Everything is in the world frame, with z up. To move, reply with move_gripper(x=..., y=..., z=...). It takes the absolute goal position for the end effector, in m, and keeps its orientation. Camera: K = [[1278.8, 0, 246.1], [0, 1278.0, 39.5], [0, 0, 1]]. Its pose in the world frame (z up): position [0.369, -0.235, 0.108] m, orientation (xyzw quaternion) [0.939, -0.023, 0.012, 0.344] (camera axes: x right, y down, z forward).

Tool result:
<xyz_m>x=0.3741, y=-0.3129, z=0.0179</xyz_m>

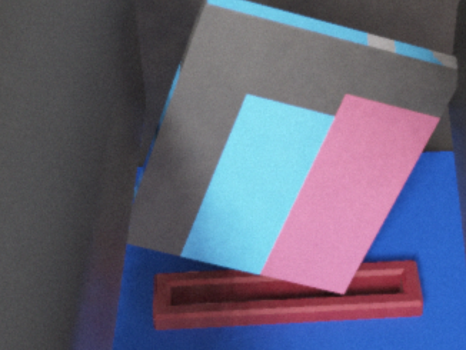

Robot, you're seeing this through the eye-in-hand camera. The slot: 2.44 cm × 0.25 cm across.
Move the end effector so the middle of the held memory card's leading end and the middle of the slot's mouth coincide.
move_gripper(x=0.3796, y=-0.3169, z=0.0183)
